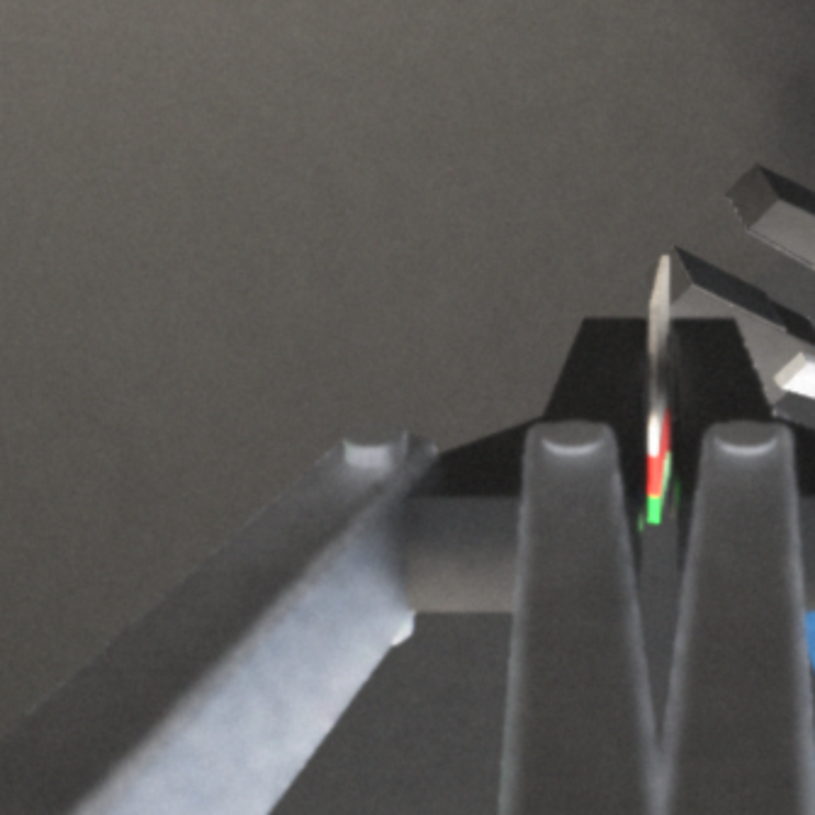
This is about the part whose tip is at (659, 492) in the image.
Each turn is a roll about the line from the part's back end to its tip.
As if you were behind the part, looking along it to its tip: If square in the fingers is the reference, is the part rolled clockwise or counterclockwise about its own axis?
clockwise
